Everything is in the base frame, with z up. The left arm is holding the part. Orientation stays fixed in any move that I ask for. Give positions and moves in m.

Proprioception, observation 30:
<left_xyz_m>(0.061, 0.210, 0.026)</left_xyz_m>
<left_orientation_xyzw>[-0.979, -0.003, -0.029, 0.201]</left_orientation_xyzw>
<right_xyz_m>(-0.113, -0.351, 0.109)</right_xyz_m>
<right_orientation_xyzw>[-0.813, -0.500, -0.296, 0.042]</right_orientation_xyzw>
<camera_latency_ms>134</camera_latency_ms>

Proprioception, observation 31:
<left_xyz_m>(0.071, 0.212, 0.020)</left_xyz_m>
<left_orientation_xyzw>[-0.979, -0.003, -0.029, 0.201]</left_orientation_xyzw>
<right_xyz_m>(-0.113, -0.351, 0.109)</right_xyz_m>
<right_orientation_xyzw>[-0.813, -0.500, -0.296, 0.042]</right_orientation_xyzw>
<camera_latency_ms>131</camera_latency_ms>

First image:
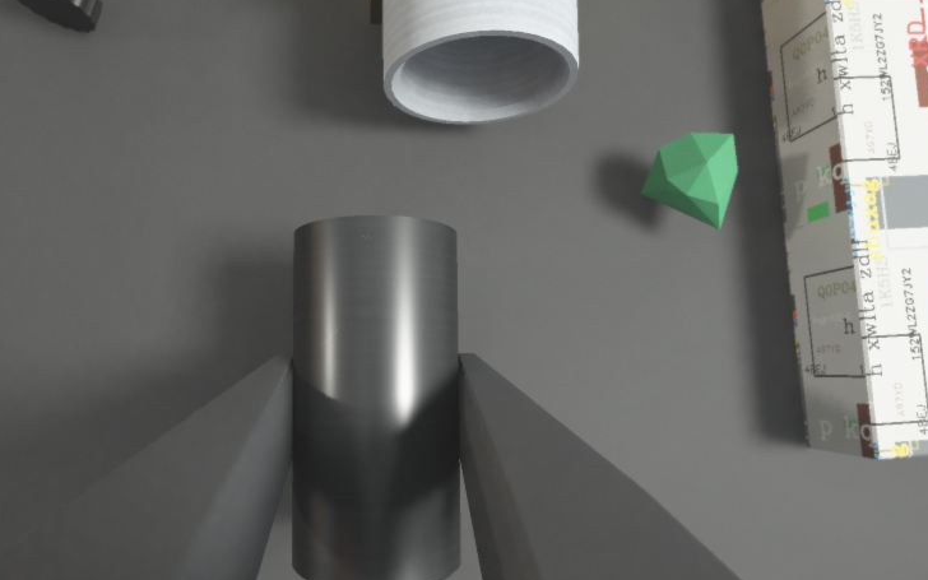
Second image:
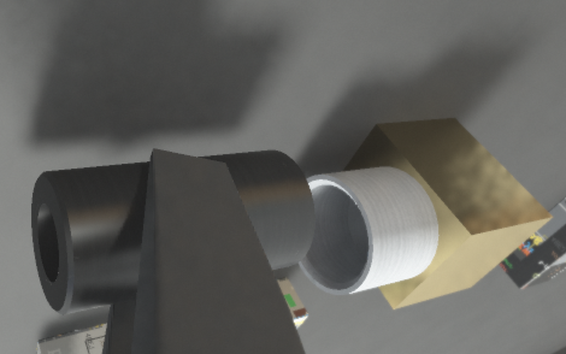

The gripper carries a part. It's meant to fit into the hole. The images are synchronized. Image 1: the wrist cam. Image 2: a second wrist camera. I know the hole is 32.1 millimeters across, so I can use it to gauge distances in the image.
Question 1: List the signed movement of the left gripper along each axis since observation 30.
(0.010, 0.002, -0.006)

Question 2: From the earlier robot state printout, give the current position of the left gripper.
(0.071, 0.212, 0.020)
